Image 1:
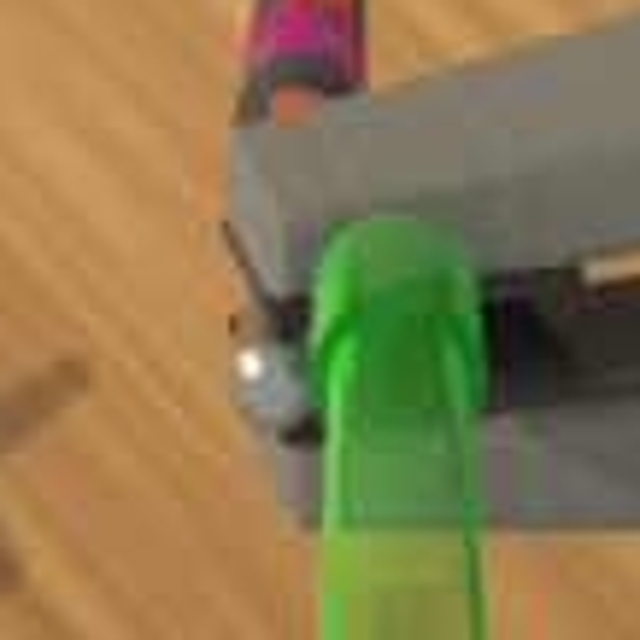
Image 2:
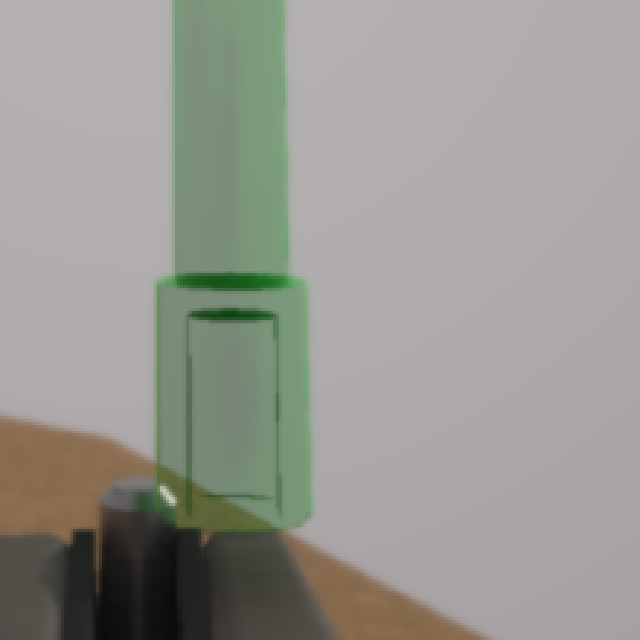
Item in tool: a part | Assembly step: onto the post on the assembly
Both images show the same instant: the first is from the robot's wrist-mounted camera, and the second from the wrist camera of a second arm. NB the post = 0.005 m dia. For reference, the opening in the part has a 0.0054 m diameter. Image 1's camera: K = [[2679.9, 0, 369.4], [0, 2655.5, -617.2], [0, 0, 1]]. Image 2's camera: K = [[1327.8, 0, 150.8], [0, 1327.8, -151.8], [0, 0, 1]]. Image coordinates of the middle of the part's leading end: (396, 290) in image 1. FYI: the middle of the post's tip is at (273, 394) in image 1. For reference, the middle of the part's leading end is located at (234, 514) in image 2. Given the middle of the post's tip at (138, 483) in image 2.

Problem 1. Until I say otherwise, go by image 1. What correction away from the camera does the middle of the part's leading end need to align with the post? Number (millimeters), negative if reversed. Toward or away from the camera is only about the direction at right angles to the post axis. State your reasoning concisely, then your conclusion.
Image 1: leading end at (396, 290), post at (273, 394)
Image 2: leading end at (234, 514), post at (138, 483)
Let g be the gap along the axis, d the offset away from image 1's camera, and s the offset to the right in image 1
s ≈ 6.7 mm
In image 1 it looks -6.1 mm out along the axis: 0.37 g + 0.93 d - 0.05 s = -6.1
In image 2 it looks -1.6 mm out along the axis: 0.97 g + 0.02 d - 0.24 s = -1.6
Solving: g = 0.1 mm, d = -6.3 mm
So: 6.3
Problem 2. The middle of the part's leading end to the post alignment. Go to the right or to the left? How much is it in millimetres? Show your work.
Leading end at (396, 290), post at (273, 394)
Gap along the axis ≈ 0.2 mm
Pushed straight on, it lands at (396, 289)
Its miss has a component of 118.6 px to the right
Scale that way ≈ 17.73 px/mm
Offset = 118.6 / 17.73 = 6.7 mm
So: 6.7 mm left
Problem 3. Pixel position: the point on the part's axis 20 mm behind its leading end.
(399, 436)
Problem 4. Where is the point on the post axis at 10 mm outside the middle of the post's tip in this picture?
(265, 469)
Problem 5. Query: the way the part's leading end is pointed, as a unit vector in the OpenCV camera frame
[0.00, -0.02, 1.00]
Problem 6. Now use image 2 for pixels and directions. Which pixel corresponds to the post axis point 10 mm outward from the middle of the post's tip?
(138, 318)
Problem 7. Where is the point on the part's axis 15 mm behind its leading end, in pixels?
(231, 247)
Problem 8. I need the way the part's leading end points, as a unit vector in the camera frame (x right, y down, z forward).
[0.00, 0.98, -0.20]
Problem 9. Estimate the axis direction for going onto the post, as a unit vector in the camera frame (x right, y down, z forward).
[0.00, 0.98, -0.20]
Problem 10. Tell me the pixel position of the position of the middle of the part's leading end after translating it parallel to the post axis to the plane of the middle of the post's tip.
(234, 517)
